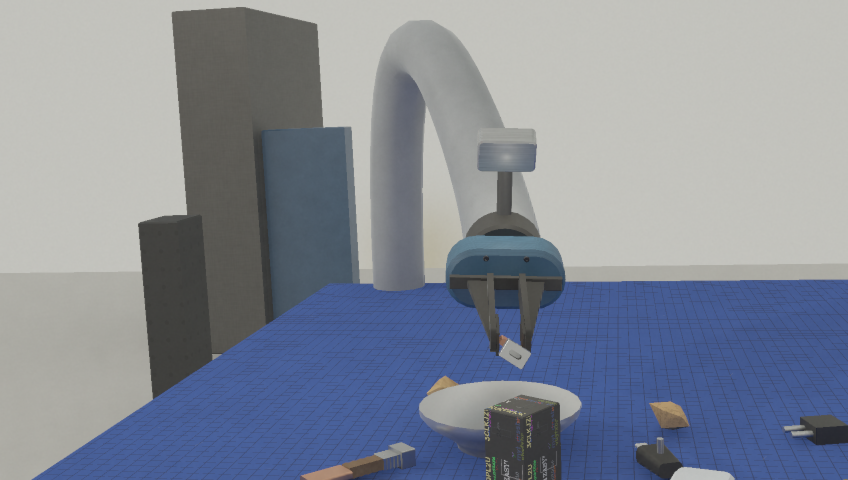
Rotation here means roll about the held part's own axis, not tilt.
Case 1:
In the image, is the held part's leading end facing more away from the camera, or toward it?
toward

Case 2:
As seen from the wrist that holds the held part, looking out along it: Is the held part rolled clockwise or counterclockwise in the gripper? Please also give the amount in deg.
counterclockwise, 30.8°
